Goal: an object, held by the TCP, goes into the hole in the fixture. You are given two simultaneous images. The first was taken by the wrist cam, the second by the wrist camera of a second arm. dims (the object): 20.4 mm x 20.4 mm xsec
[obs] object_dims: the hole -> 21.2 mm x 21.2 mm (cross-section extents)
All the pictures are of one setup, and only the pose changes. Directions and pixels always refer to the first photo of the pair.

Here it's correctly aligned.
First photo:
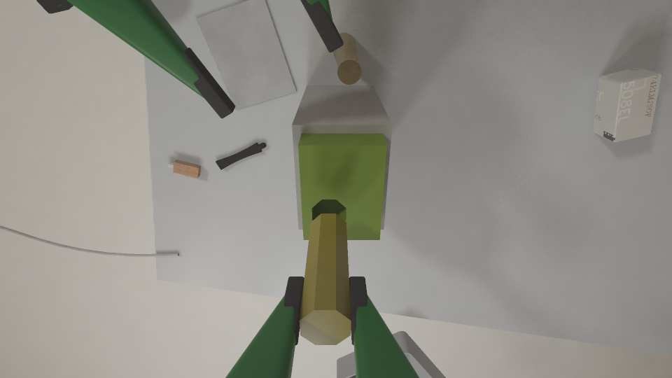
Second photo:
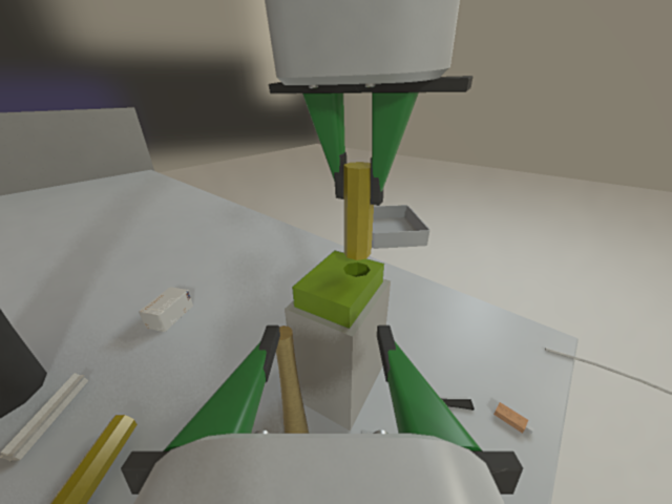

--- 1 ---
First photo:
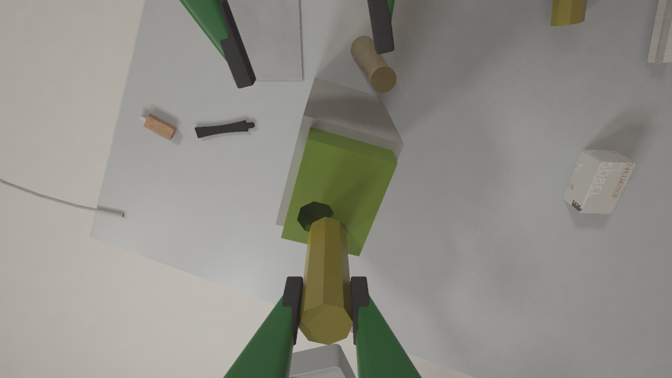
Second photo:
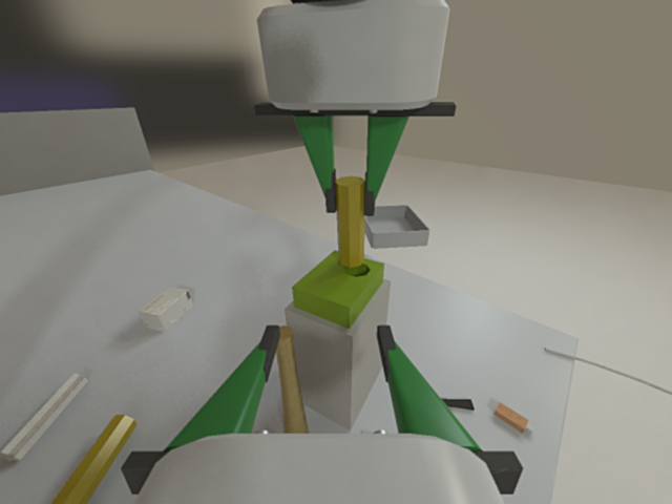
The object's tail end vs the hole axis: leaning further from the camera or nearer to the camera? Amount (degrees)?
4° nearer
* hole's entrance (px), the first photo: (316, 218)
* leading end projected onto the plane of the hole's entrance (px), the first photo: (327, 229)

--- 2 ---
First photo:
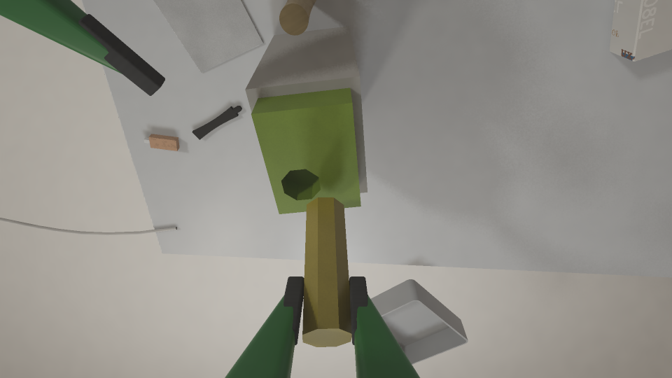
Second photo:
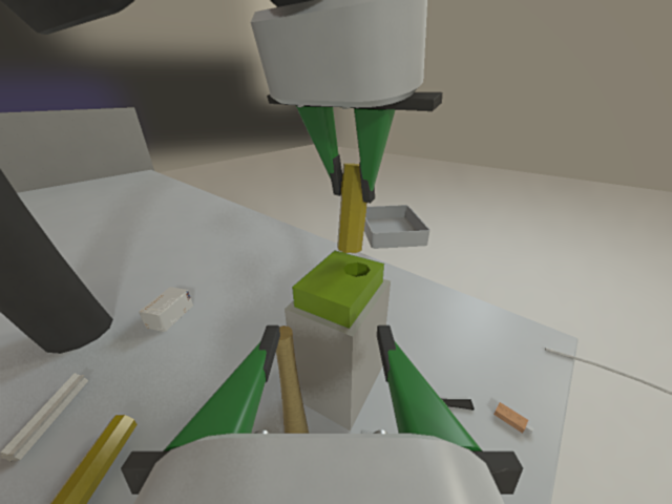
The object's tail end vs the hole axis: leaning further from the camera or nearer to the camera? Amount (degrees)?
9° further
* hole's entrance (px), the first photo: (301, 185)
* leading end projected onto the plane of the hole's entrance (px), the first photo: (325, 197)

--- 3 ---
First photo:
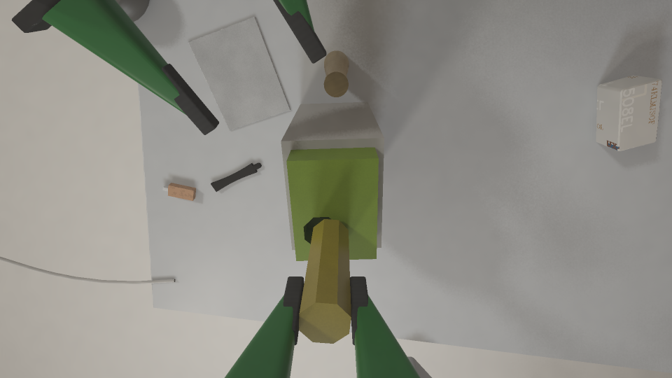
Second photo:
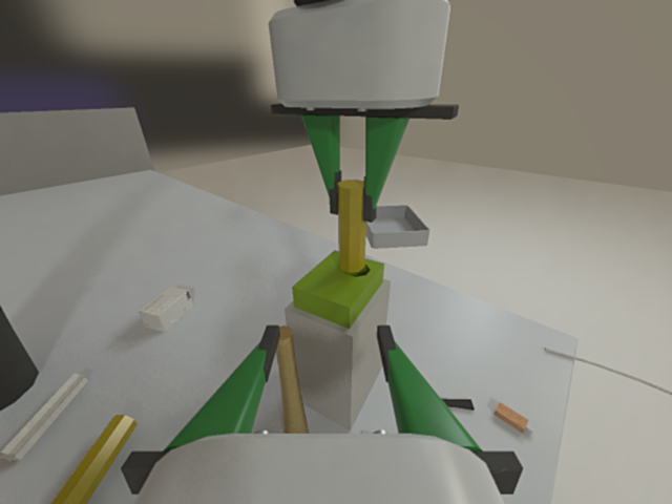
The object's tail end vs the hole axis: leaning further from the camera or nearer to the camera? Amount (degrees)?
2° nearer
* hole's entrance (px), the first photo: (321, 232)
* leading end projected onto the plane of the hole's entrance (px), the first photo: (330, 232)
